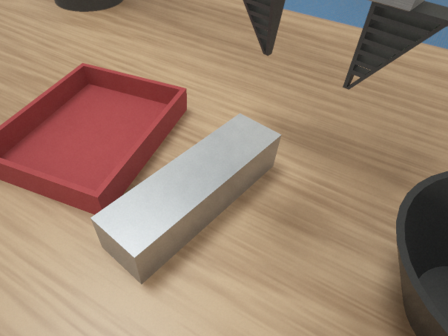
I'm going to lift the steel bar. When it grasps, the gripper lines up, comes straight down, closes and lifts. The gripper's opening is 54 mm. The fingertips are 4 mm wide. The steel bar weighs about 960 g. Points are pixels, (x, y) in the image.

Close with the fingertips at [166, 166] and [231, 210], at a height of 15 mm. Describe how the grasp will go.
It's held firmly, and lifts cleanly.
